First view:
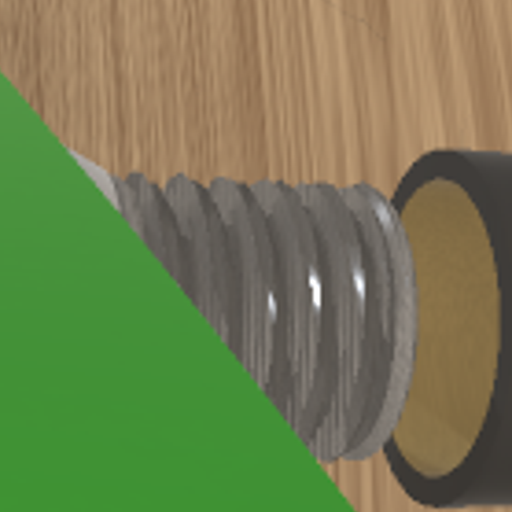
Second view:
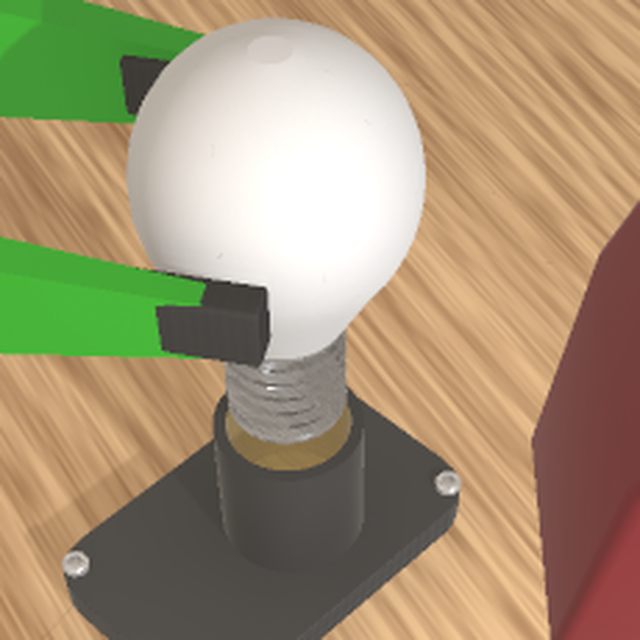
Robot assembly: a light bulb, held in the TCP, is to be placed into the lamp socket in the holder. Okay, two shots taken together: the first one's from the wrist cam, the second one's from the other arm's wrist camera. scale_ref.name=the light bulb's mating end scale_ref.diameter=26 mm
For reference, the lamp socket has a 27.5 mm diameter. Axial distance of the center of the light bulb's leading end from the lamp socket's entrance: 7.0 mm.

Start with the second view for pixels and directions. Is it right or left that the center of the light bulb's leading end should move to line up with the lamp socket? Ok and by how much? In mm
0.1 mm right

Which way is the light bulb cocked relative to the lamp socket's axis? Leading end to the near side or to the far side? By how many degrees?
0°

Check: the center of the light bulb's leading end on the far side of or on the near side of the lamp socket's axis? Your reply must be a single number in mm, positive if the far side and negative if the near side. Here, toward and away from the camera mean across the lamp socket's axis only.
-0.3

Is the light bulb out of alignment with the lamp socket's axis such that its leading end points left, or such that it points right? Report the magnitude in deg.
0°
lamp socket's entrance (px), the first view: [433, 327]
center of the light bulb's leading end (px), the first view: [366, 323]
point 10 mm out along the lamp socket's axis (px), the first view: [335, 325]
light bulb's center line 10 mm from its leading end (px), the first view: [264, 320]
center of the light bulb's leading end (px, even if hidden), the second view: [286, 400]
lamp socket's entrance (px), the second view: [288, 421]
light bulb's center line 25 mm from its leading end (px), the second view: [282, 314]
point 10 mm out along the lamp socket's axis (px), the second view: [286, 389]
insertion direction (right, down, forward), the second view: [0.01, 0.53, 0.85]
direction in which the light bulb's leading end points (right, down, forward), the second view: [0.01, 0.52, 0.85]
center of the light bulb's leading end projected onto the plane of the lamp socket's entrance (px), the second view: [288, 422]
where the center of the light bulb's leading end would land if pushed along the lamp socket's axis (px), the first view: [434, 324]

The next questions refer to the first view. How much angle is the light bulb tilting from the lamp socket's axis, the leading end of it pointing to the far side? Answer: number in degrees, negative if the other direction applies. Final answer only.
0
